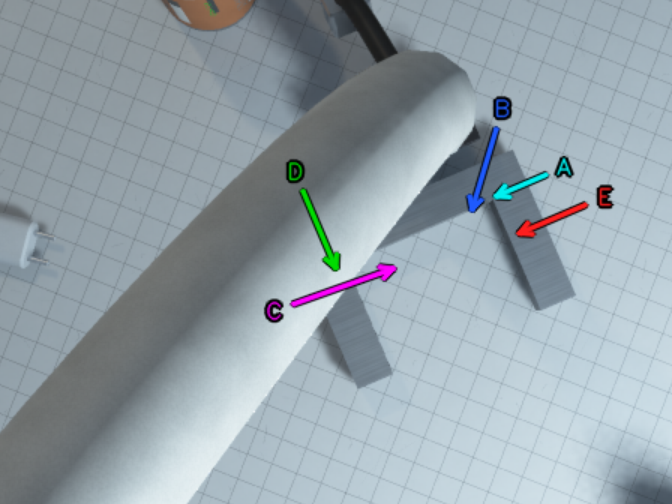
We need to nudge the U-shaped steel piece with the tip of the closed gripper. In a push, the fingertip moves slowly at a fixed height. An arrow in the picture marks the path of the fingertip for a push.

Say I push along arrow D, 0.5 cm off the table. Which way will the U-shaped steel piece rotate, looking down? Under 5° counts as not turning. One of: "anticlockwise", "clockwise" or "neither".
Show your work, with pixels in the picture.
The push goes from [302, 190] to [335, 267].
In the picture, it goes mostly down.
The center of mass is at [426, 251].
The push's line passes left of the center of mass.
Pushing down, left of the center of mass, turns it counterclockwise.
Answer: anticlockwise
